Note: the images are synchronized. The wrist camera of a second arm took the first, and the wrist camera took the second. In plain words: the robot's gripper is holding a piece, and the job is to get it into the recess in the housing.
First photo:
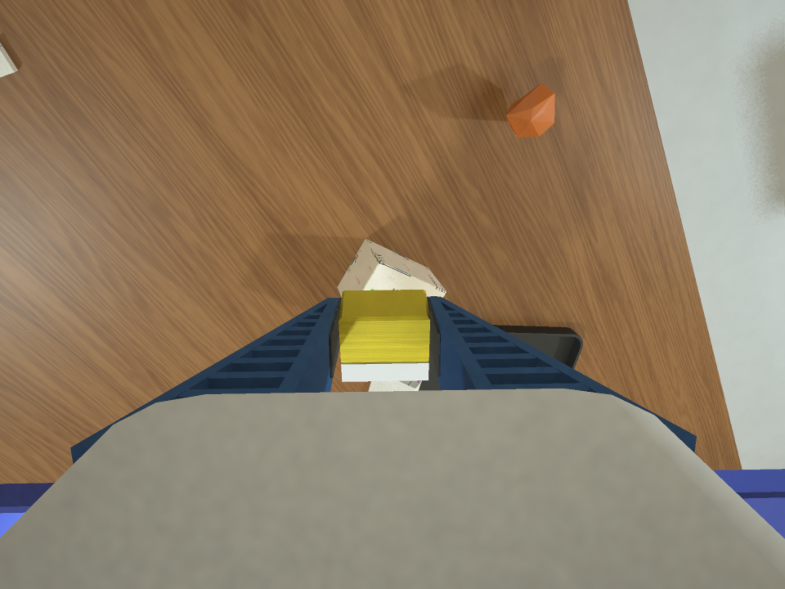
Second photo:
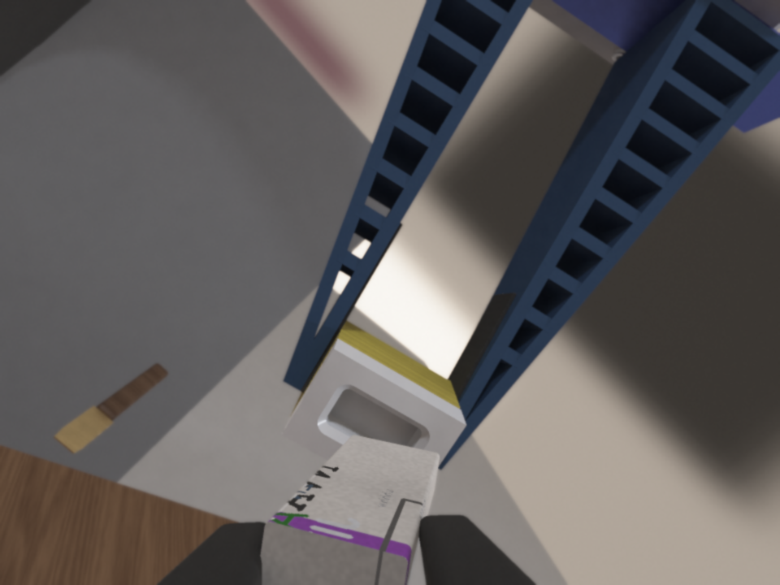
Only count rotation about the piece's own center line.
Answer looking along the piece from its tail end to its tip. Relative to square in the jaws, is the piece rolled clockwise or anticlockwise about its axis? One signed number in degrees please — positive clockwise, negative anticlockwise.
10
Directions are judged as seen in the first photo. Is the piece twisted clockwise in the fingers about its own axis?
No
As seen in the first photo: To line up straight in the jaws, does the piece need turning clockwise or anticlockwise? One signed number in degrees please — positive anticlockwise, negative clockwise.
-10
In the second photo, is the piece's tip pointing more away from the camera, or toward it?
Away
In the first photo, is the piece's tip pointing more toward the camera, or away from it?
Toward
